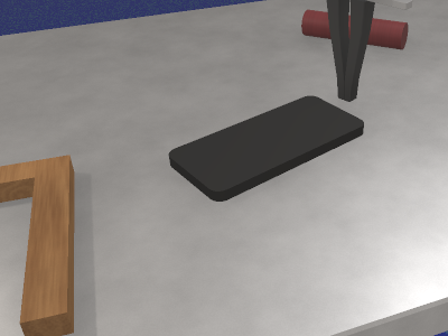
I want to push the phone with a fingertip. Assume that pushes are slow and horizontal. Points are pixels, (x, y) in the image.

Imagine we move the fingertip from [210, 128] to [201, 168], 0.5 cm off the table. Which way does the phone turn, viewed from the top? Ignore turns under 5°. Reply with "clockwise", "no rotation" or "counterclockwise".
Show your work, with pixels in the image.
In the image, it goes mostly down.
The center of mass is at [270, 142].
The push's line passes left of the center of mass.
Pushing down, left of the center of mass, turns it counterclockwise.
Answer: counterclockwise
